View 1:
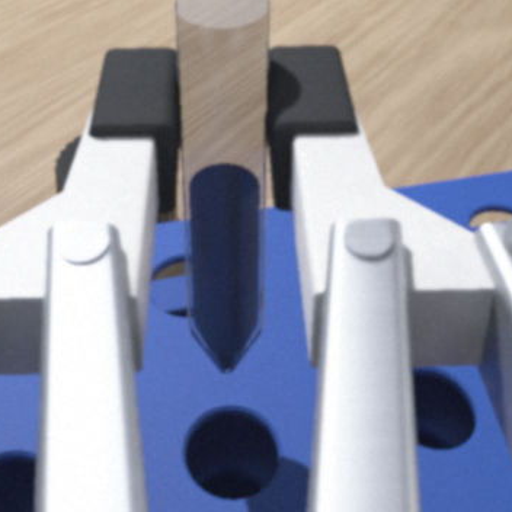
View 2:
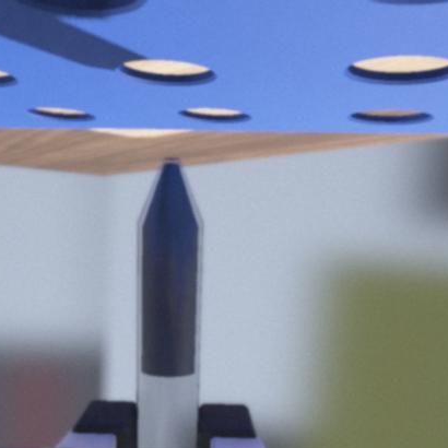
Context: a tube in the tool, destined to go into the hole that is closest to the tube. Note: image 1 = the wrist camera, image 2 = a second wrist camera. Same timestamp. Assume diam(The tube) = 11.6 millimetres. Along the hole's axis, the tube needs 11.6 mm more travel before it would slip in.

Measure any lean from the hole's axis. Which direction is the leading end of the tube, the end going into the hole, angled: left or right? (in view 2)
left
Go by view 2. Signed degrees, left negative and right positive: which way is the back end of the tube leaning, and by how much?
+2°
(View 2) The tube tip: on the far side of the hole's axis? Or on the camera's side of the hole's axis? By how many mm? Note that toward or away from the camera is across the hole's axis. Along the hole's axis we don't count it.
far side, 6.3 mm
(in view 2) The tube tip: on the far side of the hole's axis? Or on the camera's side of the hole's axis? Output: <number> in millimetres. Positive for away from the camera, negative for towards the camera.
6.3
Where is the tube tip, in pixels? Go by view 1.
(226, 366)
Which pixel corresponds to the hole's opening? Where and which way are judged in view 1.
(232, 450)
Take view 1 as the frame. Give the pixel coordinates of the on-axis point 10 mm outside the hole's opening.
(234, 409)
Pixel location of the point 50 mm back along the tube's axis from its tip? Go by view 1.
(223, 108)
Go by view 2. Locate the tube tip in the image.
(171, 158)
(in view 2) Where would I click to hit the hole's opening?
(166, 74)
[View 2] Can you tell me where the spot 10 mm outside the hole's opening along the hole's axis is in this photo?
(162, 143)
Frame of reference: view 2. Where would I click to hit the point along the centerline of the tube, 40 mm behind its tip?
(167, 388)
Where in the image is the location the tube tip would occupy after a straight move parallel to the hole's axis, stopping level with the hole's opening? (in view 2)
(175, 84)
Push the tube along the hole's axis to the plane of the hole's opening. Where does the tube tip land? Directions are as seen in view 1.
(224, 413)
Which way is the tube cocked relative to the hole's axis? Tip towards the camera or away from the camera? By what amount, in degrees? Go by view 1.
0°
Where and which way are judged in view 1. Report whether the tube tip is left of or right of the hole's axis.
left
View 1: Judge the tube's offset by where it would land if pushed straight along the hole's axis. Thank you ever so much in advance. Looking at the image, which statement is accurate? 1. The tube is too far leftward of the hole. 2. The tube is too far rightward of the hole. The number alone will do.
1
